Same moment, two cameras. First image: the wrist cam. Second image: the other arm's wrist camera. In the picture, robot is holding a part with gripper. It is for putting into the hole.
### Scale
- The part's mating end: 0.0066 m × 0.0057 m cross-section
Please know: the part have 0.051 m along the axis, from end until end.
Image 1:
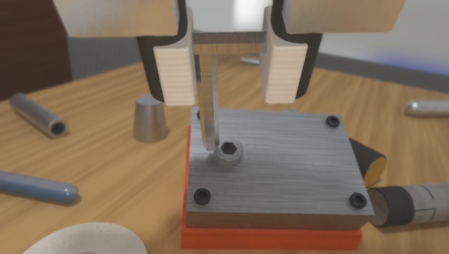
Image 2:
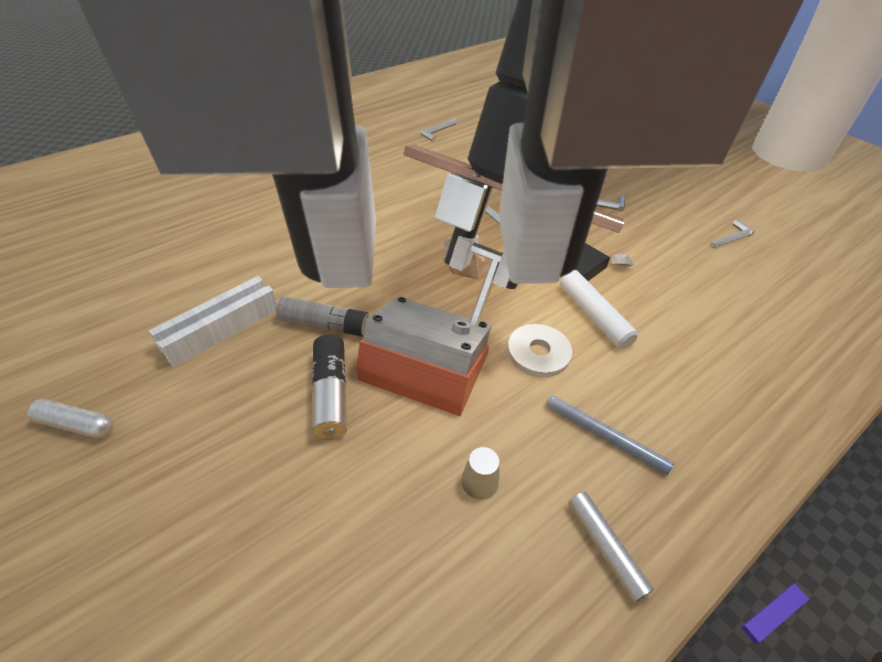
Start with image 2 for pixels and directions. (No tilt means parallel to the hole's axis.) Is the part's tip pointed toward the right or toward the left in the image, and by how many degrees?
Toward the left, 6°
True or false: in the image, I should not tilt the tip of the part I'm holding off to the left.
True
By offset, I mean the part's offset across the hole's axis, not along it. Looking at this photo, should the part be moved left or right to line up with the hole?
It should be moved left.
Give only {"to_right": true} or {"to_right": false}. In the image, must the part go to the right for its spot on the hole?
{"to_right": false}
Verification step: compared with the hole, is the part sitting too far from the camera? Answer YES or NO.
NO
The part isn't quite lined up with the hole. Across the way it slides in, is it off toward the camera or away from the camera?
toward
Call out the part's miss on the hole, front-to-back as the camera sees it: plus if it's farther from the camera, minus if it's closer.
-1.0 mm
